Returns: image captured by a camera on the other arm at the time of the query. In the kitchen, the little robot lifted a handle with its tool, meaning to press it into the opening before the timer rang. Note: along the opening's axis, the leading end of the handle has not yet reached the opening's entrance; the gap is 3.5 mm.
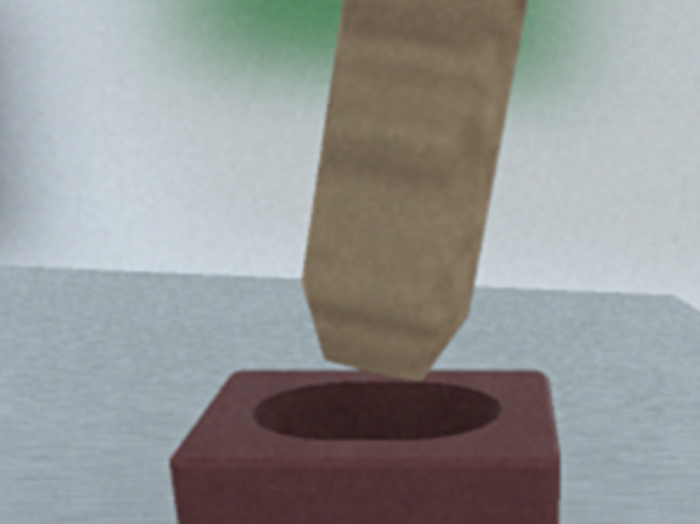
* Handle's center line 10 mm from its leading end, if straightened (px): [364, 184]
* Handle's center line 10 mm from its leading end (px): [403, 187]
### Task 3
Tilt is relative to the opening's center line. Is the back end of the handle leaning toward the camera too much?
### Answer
No
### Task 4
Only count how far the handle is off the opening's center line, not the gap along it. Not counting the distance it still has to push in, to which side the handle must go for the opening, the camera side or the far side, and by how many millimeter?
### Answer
To the far side, 4 mm.
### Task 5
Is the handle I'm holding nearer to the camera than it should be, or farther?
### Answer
It's nearer than it should be.
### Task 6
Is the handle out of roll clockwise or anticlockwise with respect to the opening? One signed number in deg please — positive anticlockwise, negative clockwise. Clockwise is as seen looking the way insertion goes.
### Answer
-20
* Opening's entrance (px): [377, 408]
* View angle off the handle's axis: 86 degrees
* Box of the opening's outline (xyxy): [252, 381, 500, 441]
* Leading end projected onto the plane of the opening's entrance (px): [375, 428]
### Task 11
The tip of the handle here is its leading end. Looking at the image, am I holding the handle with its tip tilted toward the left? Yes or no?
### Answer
Yes
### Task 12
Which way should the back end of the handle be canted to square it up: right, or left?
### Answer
It should be canted left.
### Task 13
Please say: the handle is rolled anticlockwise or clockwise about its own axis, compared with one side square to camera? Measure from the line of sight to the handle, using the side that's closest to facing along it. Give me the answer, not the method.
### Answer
Clockwise
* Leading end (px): [373, 369]
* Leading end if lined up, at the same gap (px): [374, 352]
